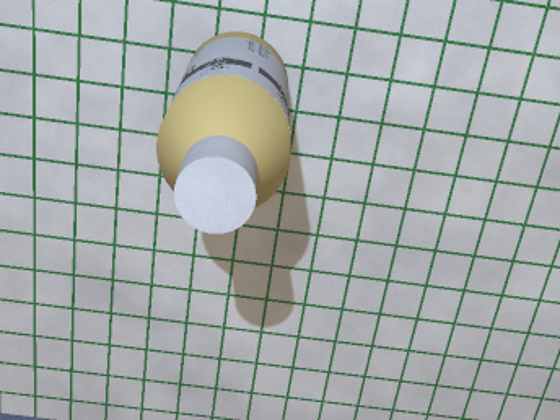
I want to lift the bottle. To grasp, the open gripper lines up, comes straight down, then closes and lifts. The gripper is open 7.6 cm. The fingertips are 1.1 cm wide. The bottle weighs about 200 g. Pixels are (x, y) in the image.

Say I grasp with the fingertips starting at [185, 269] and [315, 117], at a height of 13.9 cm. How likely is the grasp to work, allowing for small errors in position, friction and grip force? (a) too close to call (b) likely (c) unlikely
b
